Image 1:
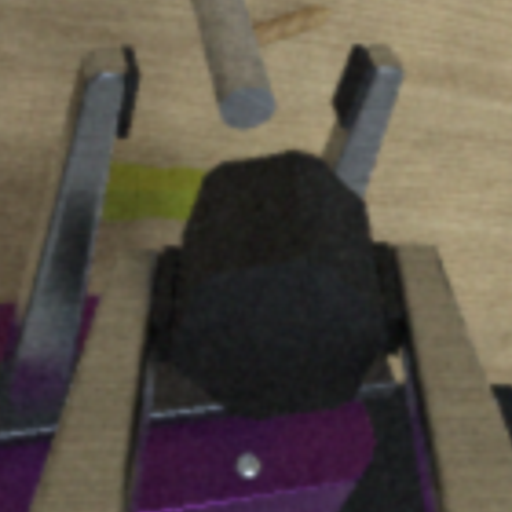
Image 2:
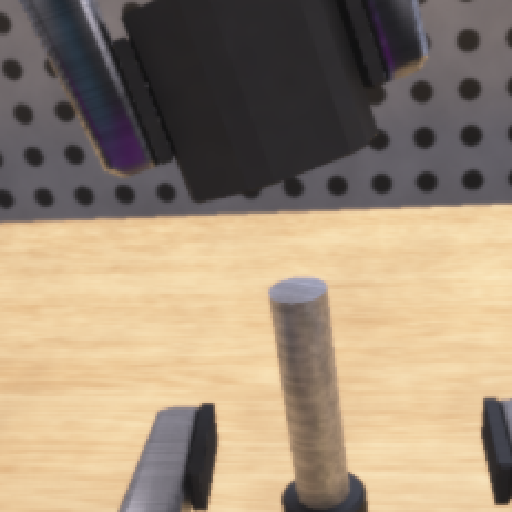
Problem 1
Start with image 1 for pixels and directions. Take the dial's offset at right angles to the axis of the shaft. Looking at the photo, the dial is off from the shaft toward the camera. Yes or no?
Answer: No
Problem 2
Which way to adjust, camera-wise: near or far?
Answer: Near.
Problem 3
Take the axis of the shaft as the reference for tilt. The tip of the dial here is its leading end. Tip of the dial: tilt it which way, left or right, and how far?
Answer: 8.3° to the left
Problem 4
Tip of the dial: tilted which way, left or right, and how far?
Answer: 8.3° to the right
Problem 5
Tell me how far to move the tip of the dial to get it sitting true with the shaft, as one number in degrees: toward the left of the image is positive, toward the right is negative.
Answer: 8.3°
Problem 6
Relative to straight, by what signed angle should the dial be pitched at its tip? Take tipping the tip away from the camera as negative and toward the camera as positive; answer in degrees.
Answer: +15.6°
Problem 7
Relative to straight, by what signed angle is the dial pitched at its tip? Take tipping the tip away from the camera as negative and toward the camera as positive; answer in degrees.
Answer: -15.6°
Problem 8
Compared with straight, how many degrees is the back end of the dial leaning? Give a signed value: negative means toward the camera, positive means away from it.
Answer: -15.6°
